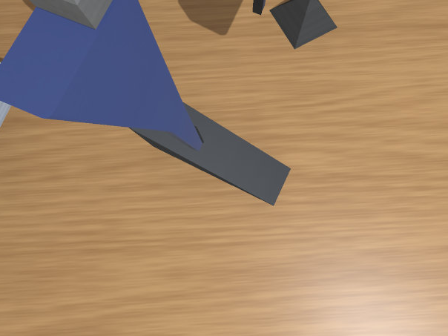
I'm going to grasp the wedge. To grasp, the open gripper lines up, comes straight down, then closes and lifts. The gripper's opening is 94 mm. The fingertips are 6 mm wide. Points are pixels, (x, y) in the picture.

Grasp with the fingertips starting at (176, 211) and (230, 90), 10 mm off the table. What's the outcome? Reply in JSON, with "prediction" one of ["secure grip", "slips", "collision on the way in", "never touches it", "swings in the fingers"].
{"prediction": "secure grip"}
